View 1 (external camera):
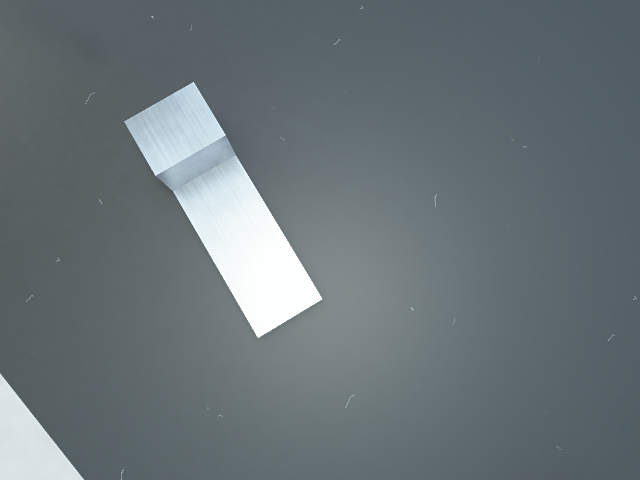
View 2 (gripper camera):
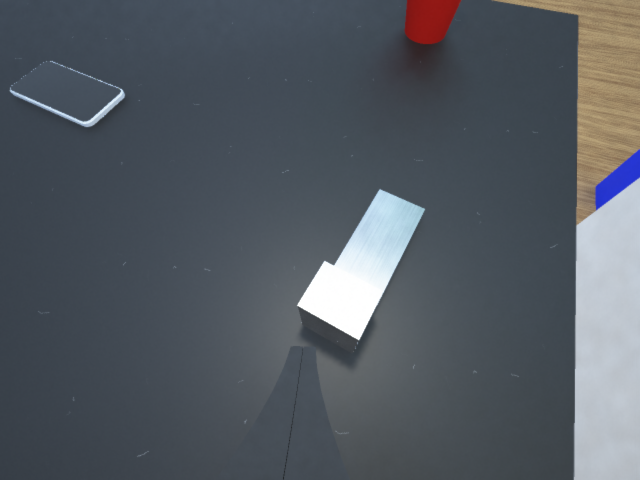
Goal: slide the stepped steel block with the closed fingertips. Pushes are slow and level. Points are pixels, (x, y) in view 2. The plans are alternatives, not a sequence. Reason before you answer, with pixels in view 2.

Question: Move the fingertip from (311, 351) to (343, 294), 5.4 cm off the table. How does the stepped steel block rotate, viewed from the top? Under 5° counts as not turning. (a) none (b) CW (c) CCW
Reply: Center of mass: (355, 281)
Looking along the push, its line passes 0.1 cm left of the center of mass.
That leaves almost no lever to turn it.
Answer: a

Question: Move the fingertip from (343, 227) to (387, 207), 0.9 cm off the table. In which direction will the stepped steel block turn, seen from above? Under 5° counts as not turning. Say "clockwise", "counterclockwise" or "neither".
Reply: Center of mass: (355, 281)
Looking along the push, its line passes 6.2 cm left of the center of mass.
Pushing on the left turns it clockwise.
Answer: clockwise

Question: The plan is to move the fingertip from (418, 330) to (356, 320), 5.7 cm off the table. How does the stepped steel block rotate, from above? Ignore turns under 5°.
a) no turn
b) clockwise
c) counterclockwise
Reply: Center of mass: (355, 281)
Looking along the push, its line passes 4.5 cm left of the center of mass.
Pushing on the left turns it clockwise.
Answer: b

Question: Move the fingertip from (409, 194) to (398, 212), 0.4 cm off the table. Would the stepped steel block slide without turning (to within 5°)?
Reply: Center of mass: (355, 281)
Looking along the push, its line passes 0.1 cm right of the center of mass.
That leaves almost no lever to turn it.
Answer: Yes

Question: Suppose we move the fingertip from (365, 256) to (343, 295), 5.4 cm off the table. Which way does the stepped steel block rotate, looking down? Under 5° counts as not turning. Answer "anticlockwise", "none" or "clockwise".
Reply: Center of mass: (355, 281)
The line of the push goes through the center of mass.
That leaves almost no lever to turn it.
Answer: none

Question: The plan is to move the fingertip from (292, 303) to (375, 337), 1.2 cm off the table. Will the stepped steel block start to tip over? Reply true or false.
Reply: Center of mass: (355, 281)
The push is 1.2 cm up, and the edge of the base is 3.1 cm past the center of mass.
Tipping takes table friction over about 2.6, and most tables have less.
Answer: false
